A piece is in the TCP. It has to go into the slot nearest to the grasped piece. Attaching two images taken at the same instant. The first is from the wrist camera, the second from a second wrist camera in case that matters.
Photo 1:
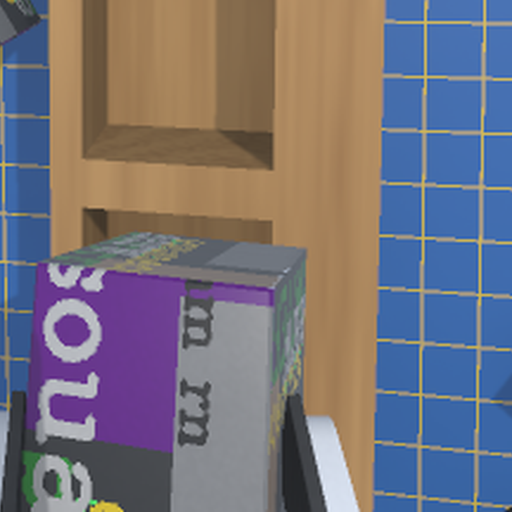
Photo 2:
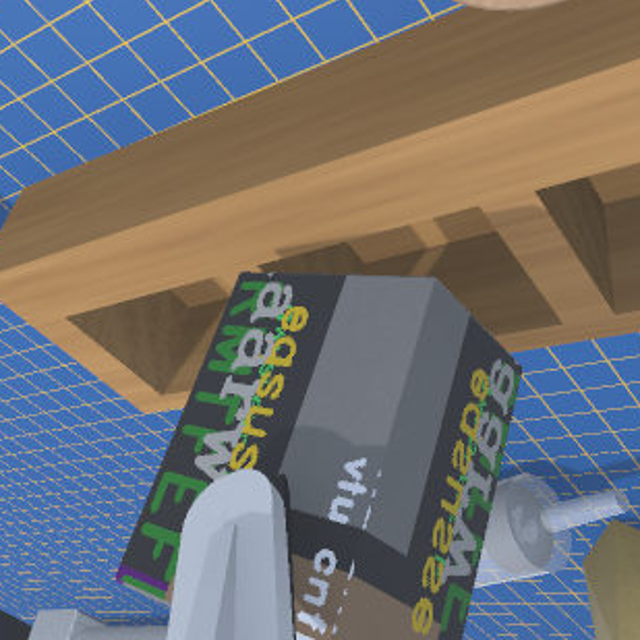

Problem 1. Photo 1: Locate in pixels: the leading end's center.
x=214, y=361
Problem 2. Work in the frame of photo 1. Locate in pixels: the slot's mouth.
x=174, y=333
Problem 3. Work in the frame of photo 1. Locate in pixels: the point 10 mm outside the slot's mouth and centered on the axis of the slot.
x=166, y=365
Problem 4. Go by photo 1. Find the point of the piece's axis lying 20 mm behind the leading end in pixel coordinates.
x=187, y=393
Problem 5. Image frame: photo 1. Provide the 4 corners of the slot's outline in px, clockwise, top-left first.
x=82, y=207, x=272, y=220, x=269, y=461, x=82, y=439
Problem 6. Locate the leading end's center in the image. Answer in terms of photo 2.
x=376, y=315
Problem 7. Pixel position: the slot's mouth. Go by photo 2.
x=406, y=294
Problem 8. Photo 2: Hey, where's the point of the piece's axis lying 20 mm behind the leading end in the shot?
x=333, y=451
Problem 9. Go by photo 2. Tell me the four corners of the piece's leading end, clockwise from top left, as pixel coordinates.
x=240, y=270, x=436, y=275, x=523, y=365, x=332, y=345
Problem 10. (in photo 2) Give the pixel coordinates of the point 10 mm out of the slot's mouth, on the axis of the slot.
x=400, y=350
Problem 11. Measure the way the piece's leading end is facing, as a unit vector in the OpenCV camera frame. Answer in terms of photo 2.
[0.36, -0.81, 0.46]
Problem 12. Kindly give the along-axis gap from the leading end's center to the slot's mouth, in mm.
8.2
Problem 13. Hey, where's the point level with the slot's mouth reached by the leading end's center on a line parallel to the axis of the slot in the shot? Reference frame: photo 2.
x=382, y=270
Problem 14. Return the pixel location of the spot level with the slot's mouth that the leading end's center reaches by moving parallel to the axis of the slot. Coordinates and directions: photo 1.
x=218, y=334
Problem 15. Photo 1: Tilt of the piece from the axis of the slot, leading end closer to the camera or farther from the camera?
farther
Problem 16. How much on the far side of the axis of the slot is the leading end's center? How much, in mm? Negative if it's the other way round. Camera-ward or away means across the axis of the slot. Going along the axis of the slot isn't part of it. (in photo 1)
-1.6
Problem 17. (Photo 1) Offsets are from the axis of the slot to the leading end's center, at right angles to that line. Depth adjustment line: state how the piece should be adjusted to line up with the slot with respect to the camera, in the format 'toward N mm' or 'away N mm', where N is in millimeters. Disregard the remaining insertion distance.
away 1.6 mm
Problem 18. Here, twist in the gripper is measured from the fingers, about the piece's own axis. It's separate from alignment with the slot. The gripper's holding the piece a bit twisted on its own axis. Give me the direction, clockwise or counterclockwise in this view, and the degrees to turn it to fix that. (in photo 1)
Counterclockwise, 3°
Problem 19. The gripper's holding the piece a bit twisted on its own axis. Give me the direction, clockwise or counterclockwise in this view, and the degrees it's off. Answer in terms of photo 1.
Clockwise, 3°
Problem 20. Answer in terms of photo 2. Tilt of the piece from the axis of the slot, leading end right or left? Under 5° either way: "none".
right
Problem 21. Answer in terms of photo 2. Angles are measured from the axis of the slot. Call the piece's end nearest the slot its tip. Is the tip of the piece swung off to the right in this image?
Yes.
